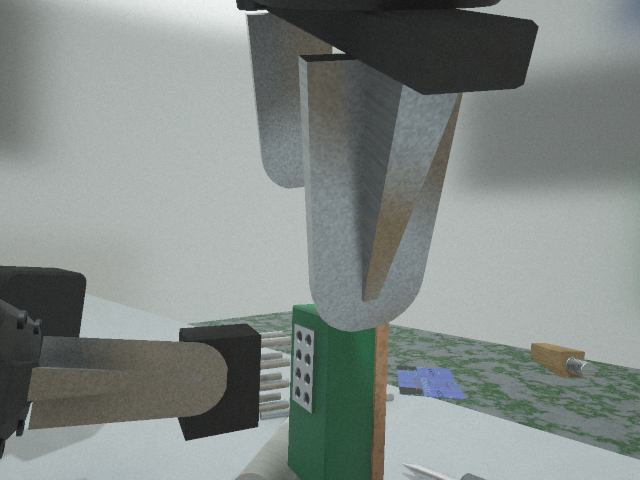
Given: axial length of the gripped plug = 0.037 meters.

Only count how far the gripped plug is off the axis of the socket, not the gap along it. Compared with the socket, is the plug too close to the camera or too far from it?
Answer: Too close

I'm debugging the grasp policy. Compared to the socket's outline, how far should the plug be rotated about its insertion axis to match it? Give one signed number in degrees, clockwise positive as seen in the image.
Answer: -3°

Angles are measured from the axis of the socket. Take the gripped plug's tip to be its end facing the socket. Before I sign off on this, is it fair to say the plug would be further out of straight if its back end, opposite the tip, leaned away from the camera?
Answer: Yes

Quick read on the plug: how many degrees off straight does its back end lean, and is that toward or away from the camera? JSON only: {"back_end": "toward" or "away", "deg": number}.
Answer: {"back_end": "away", "deg": 4}

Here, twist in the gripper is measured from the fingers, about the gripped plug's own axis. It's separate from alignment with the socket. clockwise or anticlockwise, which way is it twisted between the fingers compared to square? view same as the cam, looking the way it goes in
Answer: clockwise

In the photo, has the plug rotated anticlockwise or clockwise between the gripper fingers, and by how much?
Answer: It has rotated 17° clockwise between the fingers.
